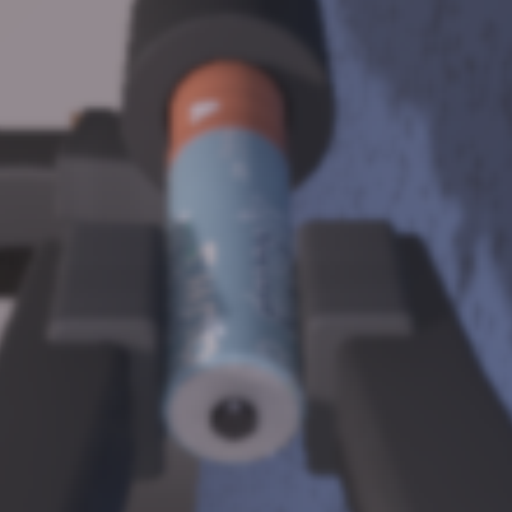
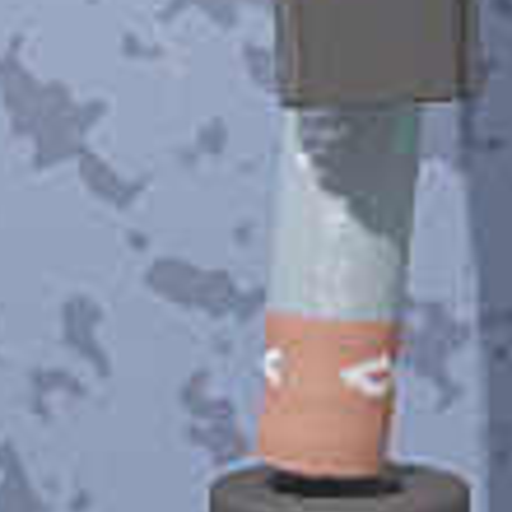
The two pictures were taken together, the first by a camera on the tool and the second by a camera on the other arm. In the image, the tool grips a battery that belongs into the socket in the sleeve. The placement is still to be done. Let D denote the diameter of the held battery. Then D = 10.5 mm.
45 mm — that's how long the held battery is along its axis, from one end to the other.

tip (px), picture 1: x=227, y=109
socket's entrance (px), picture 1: x=228, y=117
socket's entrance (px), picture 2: x=339, y=482
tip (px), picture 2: x=320, y=465
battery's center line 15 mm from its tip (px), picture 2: x=338, y=274
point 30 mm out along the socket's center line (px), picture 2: x=339, y=88
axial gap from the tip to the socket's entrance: 0.0014 m
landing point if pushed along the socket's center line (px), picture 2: x=320, y=483
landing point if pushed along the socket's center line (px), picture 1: x=227, y=103
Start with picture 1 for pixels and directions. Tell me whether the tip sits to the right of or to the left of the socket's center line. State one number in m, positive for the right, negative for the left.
0.0000
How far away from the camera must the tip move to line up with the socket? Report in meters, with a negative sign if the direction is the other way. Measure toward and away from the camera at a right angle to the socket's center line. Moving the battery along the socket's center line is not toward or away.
0.0016
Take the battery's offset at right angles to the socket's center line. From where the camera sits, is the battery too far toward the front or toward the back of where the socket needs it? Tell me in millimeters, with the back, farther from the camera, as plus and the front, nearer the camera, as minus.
-1.6 mm
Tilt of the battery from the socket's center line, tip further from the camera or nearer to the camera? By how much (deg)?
5.7 degrees nearer
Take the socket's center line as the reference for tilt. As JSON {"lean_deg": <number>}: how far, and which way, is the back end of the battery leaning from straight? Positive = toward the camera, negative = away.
{"lean_deg": -5.7}
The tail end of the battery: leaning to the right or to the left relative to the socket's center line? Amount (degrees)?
0.0 degrees
